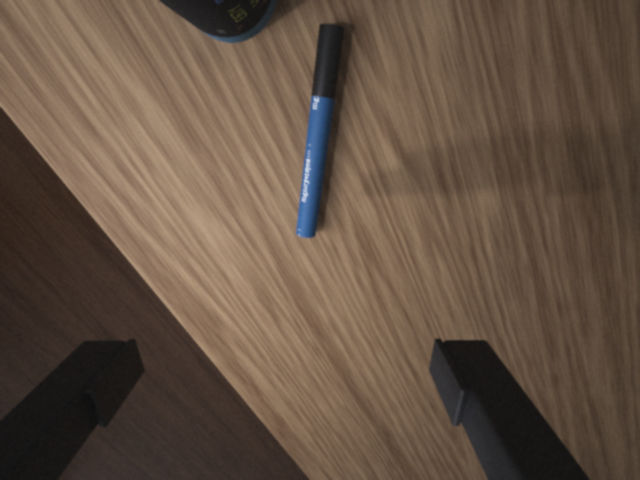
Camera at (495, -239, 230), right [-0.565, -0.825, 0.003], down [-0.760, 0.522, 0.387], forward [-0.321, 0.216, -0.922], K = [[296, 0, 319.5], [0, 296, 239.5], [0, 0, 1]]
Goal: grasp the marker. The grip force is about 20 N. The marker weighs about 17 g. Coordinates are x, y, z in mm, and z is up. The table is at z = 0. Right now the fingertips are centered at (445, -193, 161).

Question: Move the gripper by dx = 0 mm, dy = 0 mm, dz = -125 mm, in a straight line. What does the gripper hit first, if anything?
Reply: Nothing

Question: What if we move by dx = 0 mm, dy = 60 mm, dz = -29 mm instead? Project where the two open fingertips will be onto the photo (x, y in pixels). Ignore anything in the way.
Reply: (83, 364) and (283, 364)

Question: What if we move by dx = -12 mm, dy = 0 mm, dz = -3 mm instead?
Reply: (173, 370) and (443, 370)

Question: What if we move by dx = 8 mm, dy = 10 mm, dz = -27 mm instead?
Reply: (147, 301) and (375, 300)

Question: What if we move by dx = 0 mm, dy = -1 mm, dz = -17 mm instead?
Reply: (170, 316) and (417, 316)
